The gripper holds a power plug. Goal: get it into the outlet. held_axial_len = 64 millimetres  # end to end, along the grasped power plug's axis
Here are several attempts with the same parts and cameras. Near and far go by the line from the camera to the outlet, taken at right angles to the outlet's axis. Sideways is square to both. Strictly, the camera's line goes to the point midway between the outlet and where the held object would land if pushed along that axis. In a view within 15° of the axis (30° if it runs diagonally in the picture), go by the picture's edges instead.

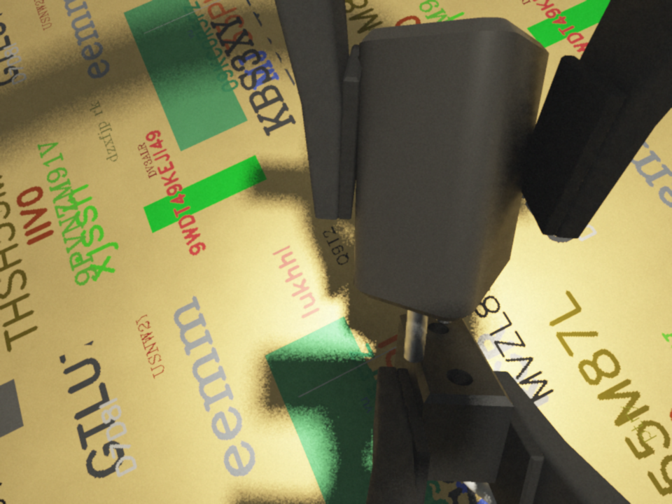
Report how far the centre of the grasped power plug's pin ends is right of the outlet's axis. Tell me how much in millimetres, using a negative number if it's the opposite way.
-4.5
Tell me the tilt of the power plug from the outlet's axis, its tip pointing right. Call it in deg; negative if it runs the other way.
1
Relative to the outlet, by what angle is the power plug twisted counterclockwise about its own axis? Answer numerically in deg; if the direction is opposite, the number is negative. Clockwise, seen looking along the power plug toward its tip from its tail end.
-34
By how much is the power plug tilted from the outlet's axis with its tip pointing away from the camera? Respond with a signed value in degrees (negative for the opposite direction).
2
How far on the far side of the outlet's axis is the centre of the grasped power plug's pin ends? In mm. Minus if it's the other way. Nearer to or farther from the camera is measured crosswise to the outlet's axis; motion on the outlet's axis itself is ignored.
2.8
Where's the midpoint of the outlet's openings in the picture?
[447, 350]

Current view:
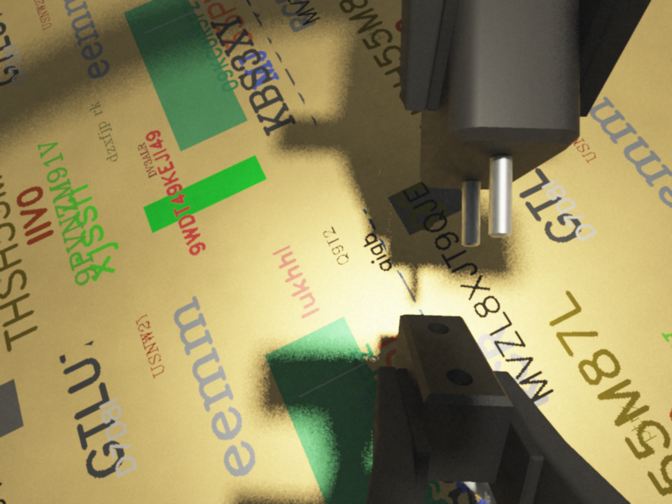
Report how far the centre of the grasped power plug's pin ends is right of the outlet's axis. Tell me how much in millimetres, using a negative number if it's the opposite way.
3.7
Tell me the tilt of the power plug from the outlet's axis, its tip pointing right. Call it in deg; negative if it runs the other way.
8
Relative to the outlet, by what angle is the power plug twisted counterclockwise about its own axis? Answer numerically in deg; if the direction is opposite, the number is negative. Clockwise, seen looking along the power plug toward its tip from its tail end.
-2
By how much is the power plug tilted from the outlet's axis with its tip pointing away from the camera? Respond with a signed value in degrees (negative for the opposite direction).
-24
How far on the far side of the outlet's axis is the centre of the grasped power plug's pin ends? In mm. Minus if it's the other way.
8.8
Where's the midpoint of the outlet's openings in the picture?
[447, 350]

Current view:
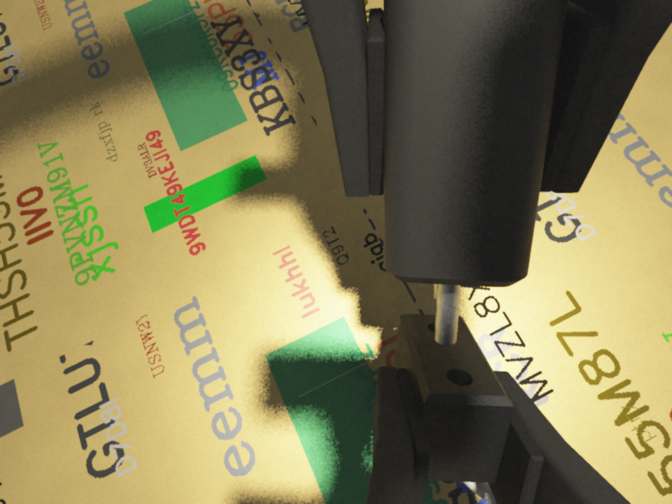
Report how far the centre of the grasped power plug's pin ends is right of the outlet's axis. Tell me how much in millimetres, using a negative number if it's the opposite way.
-2.0
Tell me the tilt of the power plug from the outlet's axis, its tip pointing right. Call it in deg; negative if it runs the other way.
4
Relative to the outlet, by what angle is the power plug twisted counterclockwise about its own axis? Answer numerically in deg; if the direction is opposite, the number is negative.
-12
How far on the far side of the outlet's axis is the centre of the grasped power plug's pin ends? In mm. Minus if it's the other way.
0.8
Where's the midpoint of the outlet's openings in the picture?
[447, 350]

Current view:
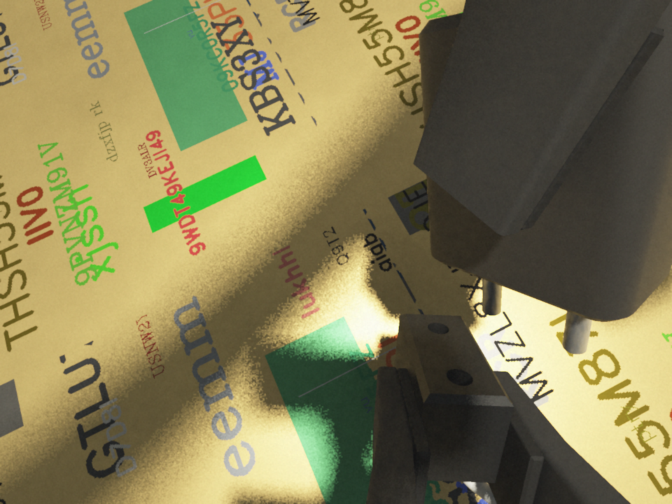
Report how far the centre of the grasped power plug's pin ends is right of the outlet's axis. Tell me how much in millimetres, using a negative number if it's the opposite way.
15.9
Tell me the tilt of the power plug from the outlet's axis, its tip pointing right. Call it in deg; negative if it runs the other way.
7
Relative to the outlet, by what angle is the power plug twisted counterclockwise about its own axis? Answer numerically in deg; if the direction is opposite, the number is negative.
37
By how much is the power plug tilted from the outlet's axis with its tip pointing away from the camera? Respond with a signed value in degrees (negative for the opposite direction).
11
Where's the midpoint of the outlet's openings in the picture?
[447, 350]

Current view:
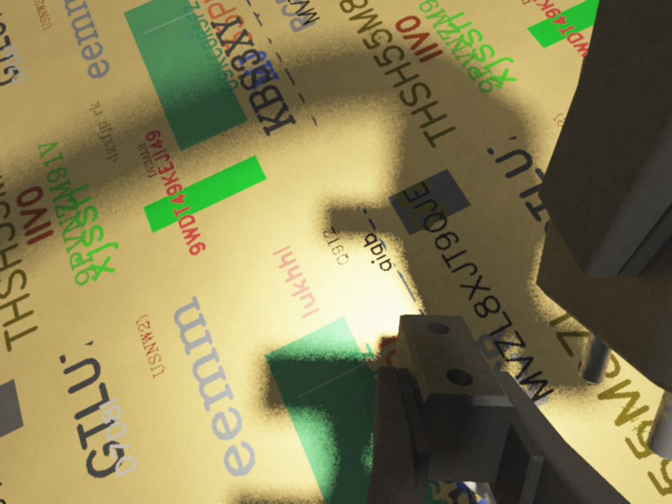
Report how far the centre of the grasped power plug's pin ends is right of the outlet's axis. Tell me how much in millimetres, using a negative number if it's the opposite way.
33.1
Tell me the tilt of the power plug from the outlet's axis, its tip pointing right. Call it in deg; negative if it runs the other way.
1
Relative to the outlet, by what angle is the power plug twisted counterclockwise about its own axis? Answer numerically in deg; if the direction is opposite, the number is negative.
0
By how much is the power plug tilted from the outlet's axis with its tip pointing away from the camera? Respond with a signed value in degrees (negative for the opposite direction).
-2
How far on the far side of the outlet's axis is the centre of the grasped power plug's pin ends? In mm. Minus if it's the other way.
-1.2
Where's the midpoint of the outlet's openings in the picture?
[447, 350]

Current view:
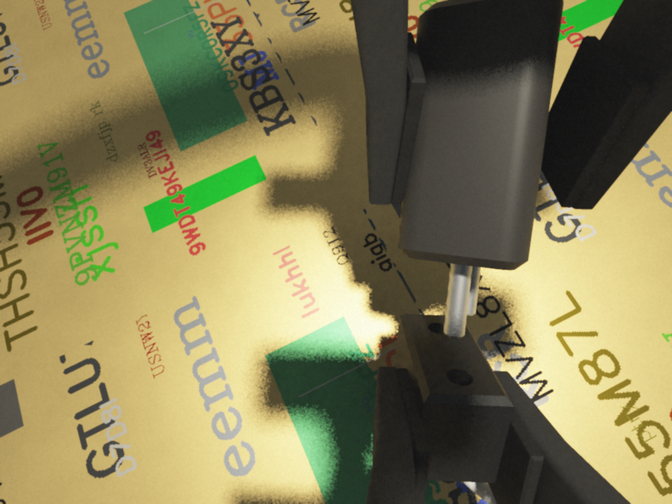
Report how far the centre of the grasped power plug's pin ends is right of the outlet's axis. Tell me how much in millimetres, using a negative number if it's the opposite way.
1.8
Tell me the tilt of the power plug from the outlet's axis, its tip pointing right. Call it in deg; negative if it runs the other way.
3
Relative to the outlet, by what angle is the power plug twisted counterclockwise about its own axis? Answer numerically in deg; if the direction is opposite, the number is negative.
-26
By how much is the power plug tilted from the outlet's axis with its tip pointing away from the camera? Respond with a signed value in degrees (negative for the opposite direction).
-12
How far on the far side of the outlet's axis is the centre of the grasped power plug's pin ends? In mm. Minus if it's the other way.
4.6
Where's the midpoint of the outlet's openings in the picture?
[447, 350]
